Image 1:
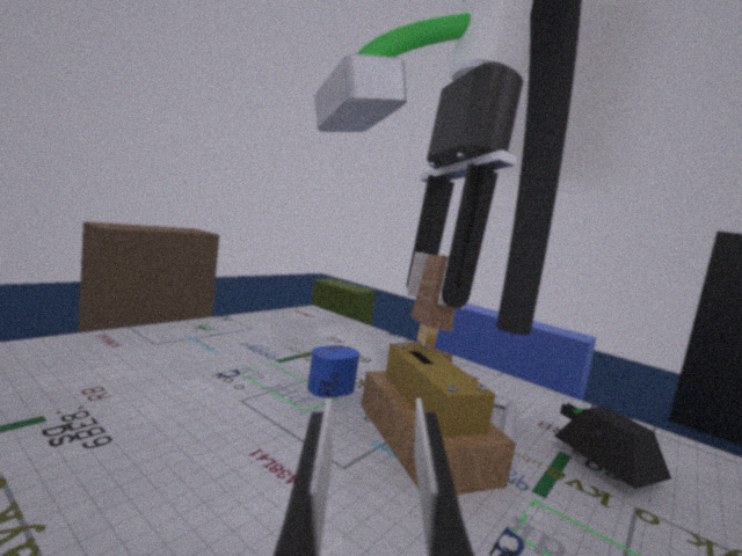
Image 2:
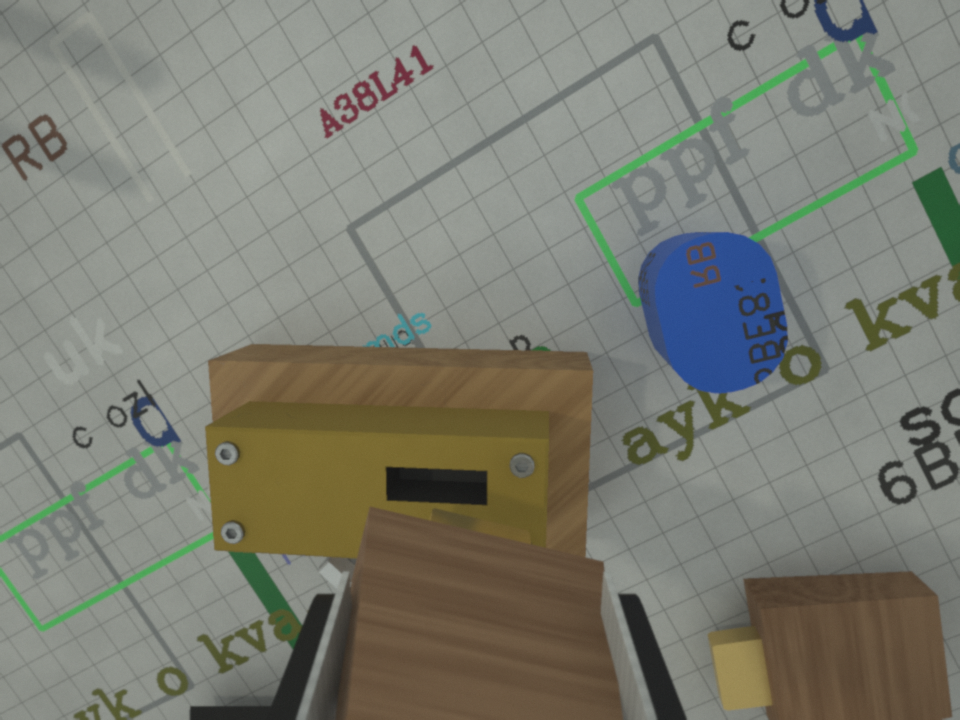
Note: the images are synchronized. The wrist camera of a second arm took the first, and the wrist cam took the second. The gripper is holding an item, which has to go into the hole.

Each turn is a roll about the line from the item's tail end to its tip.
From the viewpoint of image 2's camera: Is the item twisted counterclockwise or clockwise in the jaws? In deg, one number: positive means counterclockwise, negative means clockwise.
-15
